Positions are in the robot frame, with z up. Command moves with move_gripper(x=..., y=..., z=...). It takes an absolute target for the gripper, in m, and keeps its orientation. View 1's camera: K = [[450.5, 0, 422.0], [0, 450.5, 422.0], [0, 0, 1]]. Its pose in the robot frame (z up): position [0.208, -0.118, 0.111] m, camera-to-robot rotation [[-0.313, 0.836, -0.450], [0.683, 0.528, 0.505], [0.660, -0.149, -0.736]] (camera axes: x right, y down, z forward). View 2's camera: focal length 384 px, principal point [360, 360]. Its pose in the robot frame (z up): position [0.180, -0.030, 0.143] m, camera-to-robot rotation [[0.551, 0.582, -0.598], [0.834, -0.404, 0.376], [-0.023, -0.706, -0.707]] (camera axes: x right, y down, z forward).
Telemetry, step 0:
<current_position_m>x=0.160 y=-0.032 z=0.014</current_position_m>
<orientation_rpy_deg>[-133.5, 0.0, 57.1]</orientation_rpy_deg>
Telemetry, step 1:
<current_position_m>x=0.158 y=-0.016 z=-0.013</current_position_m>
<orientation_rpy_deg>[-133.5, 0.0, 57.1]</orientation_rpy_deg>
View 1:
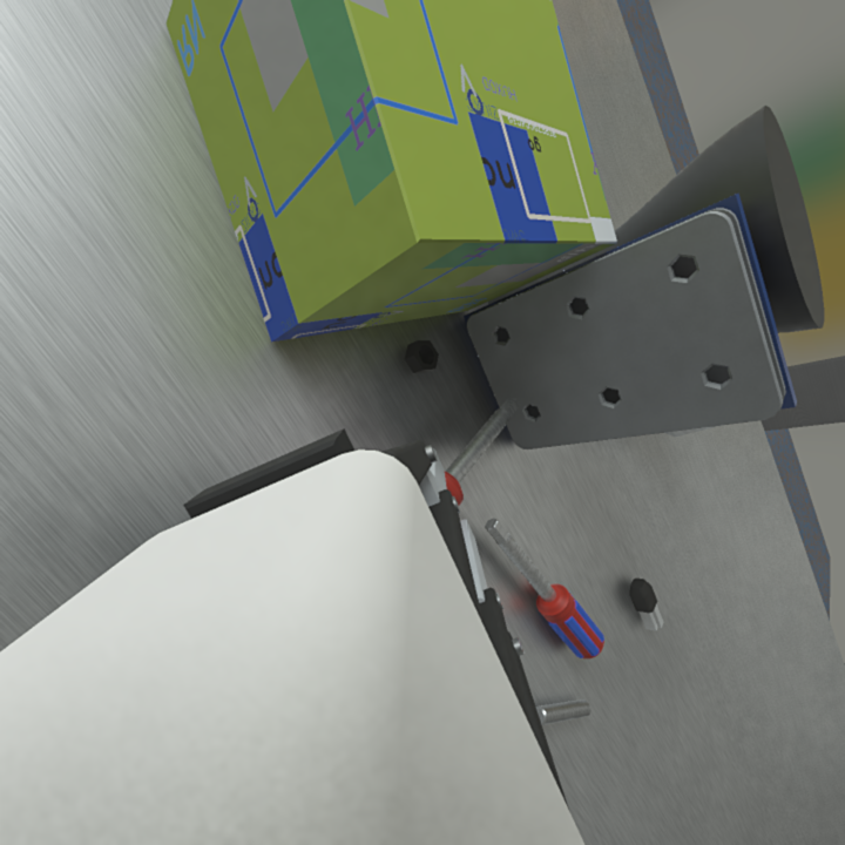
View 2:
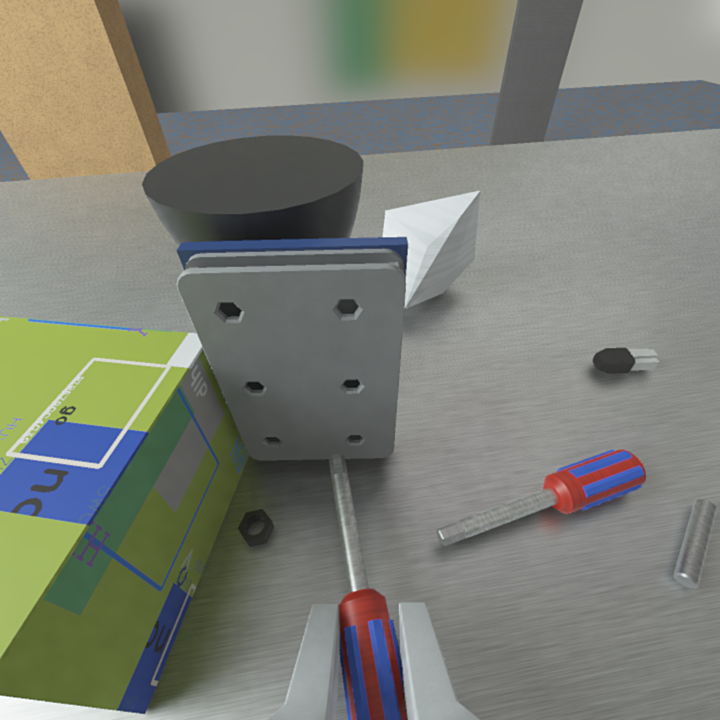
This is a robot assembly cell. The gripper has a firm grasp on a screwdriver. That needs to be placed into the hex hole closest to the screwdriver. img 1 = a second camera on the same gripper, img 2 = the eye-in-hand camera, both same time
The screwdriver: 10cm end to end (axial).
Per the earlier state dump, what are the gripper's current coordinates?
x=0.158 y=-0.016 z=-0.013

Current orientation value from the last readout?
[-133.5, 0.0, 57.1]

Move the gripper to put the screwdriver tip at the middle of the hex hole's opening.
move_gripper(x=0.157, y=-0.005, z=-0.011)

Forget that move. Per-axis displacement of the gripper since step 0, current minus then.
x=-0.002 y=0.016 z=-0.027

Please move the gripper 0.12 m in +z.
move_gripper(x=0.158, y=-0.016, z=0.107)
